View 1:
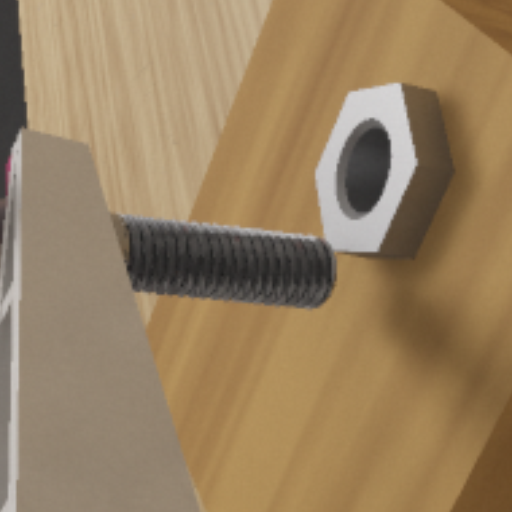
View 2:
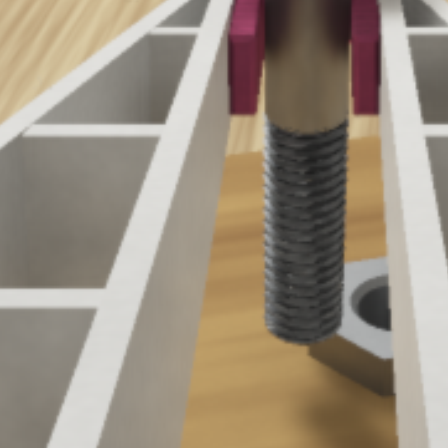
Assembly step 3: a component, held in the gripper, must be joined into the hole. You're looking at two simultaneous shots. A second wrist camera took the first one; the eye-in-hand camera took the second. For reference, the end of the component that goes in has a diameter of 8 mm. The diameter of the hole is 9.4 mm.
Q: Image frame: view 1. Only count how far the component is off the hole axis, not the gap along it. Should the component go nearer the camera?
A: Yes

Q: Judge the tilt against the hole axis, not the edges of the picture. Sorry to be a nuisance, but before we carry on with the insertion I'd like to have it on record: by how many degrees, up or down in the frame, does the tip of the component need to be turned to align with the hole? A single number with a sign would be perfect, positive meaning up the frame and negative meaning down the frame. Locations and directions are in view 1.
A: -3.4°

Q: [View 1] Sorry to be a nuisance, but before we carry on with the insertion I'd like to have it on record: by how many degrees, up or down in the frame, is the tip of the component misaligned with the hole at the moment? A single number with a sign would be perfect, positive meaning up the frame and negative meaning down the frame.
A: +3.4°

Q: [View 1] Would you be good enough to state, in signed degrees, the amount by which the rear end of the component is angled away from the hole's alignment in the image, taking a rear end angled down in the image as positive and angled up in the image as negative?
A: +3.4°

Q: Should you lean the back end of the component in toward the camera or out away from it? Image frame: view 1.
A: away

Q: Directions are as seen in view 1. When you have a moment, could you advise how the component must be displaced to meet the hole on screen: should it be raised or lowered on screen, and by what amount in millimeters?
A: Raised, 12 mm
